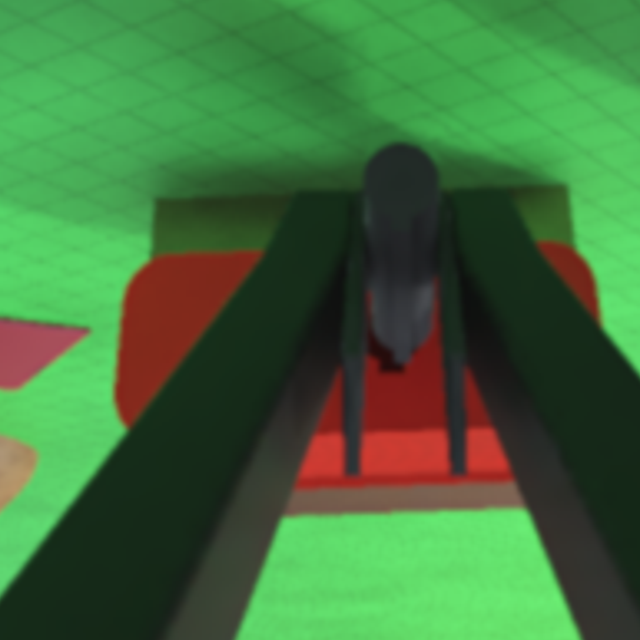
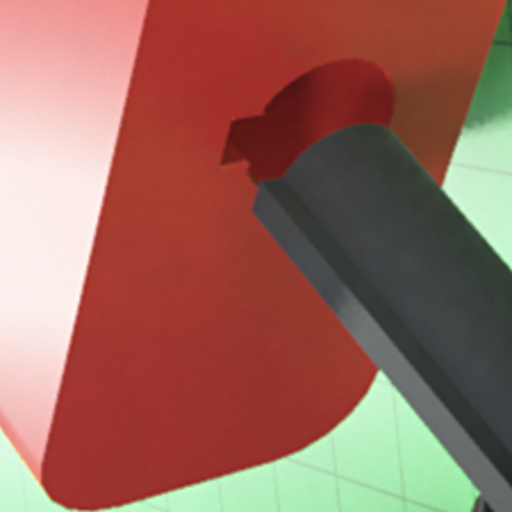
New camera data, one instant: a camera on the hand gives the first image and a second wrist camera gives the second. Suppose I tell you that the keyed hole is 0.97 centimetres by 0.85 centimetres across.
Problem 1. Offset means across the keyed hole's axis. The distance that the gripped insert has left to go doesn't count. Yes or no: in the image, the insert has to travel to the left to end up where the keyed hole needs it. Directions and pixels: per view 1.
Yes

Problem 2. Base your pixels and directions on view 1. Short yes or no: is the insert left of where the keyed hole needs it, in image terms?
No

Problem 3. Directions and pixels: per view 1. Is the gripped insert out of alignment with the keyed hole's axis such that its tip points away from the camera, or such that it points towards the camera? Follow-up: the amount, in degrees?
0°

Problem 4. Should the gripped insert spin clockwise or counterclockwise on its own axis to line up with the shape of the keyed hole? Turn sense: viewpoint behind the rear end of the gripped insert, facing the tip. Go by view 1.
counterclockwise

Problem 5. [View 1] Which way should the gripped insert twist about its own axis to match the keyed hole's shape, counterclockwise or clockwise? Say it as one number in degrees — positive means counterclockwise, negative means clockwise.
+2
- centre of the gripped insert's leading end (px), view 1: (402, 318)
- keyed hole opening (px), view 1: (390, 324)
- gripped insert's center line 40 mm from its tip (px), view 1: (401, 197)
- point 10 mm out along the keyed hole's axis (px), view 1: (389, 299)
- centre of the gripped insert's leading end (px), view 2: (338, 180)
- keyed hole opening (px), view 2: (321, 127)
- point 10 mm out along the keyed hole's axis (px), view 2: (428, 254)
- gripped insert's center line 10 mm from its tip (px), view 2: (446, 309)
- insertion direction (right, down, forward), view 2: [-0.62, -0.67, 0.42]
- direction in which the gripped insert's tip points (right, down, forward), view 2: [-0.62, -0.67, 0.42]
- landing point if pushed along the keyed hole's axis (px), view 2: (313, 151)
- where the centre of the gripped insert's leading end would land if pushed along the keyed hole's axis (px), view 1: (403, 324)
